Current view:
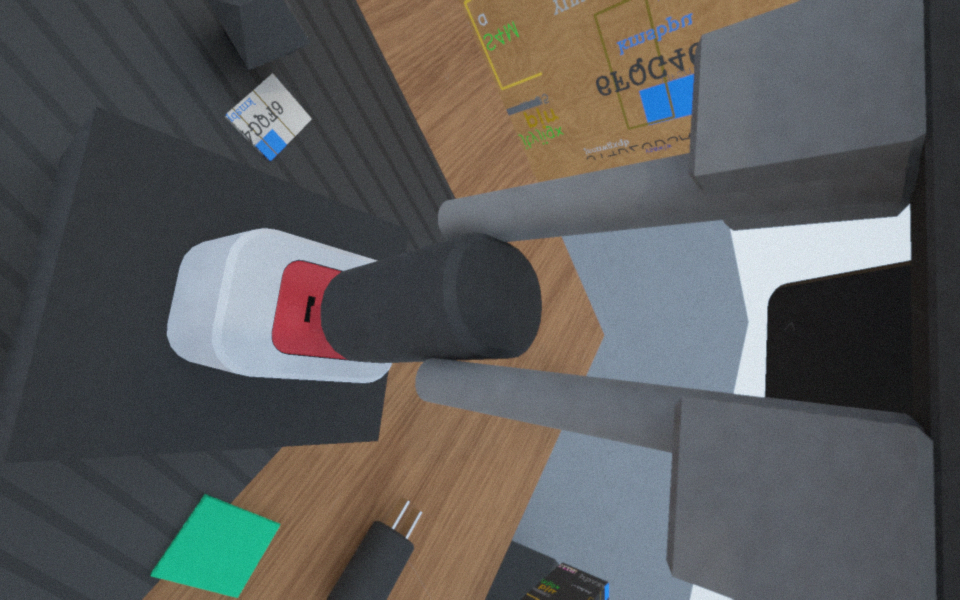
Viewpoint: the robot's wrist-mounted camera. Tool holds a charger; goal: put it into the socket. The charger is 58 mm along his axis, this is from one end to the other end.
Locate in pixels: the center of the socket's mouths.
[331, 313]
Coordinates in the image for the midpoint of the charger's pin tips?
[334, 322]
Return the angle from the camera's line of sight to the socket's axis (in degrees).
31
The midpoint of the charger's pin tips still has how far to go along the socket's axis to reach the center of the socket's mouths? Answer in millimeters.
2 mm
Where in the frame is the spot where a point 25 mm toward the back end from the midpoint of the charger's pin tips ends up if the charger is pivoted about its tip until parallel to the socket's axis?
[393, 325]
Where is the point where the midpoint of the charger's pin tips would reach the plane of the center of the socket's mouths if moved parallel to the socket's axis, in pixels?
[330, 321]
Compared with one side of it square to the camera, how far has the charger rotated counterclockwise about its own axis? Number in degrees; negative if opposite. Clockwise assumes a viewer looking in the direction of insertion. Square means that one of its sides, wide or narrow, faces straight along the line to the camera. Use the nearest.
-15
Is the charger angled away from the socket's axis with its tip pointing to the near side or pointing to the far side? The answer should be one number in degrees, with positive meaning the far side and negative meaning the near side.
1
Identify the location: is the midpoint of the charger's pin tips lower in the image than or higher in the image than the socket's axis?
lower
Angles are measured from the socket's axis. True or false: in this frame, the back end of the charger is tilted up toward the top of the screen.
True
